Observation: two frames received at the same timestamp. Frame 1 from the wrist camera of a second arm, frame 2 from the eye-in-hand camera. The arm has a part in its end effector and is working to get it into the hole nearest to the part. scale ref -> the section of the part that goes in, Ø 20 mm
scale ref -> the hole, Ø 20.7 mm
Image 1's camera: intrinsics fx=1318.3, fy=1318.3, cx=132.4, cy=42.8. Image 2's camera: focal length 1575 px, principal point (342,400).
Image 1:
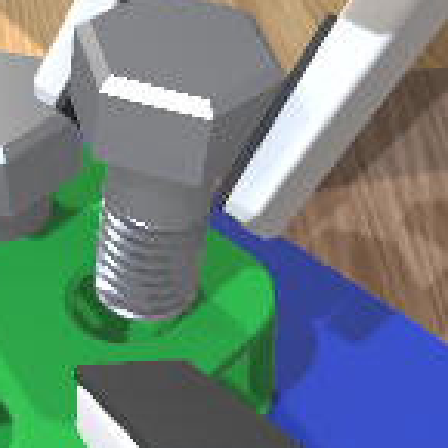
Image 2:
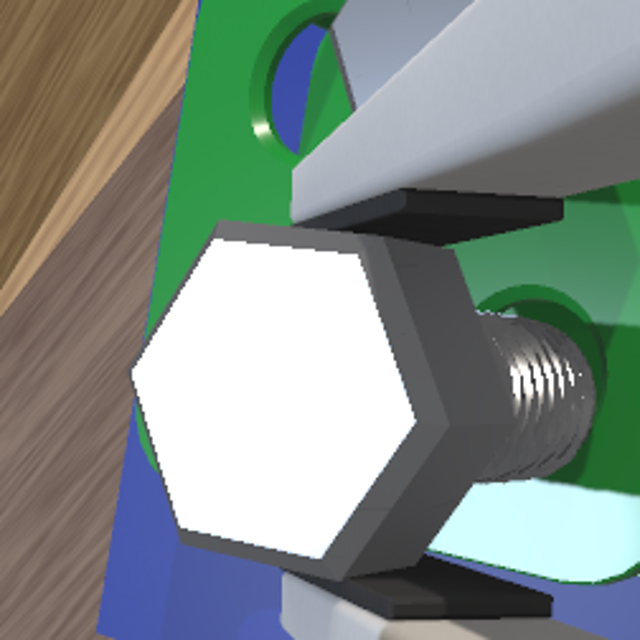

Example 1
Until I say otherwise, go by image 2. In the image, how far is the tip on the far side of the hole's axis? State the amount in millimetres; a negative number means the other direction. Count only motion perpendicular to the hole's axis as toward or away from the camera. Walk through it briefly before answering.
Image 2: tip at (523,398), hole at (521,379)
Image 1: tip at (143,285), hole at (127,294)
Let g be the gap along the axis, d the offset away from image 2's camera, and s the offset downward in image 2
s ≈ 2.2 mm
In image 2 it looks -0.6 mm out along the axis: 0.53 g + 0.85 d - 0.01 s = -0.6
In image 1 it looks 1.4 mm out along the axis: 0.67 g - 0.48 d - 0.56 s = 1.4
Solving: g = 2.4 mm, d = -2.2 mm
Answer: -2.2
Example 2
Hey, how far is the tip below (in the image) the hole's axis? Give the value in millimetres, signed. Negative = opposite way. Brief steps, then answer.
Tip at (523,398), hole at (521,379)
Gap along the axis ≈ 2.4 mm
Pushed straight in, it lands at (533,400)
Its miss has a component of 18.1 px toward the bottom of the picture
Scale that way ≈ 8.13 px/mm
Offset = 18.1 / 8.13 = 2.2 mm
Answer: 2.2
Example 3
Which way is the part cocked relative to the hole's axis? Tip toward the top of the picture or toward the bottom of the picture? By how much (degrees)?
Up, 4 degrees
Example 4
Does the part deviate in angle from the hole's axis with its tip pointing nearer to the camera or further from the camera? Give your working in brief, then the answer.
If it were straight, the part would be seen about 32° from end-on
It's seen about 25° from end-on
Its back end leans 32 - 25 = 7° nearer to the camera, so its tip points further from the camera
Answer: Further
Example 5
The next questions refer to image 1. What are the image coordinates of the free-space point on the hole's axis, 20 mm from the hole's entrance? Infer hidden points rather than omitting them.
(123,218)
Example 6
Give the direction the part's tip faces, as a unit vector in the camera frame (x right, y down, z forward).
[-0.10, 0.82, 0.57]
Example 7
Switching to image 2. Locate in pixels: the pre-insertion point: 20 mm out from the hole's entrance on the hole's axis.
(429,362)
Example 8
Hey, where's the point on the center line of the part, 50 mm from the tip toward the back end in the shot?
(300,396)
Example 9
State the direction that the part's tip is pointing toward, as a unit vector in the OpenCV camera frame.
[0.52, 0.00, 0.85]
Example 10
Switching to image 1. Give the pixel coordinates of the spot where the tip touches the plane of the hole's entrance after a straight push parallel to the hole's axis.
(143,294)
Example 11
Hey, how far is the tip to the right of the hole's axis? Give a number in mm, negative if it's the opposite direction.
3.1
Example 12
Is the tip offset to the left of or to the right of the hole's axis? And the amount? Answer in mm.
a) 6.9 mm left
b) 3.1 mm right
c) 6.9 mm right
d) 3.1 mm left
b
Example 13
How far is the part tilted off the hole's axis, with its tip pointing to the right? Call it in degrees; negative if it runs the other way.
-8
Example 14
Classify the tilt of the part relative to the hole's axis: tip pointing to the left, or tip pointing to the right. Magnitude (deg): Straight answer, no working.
Left, 8 degrees
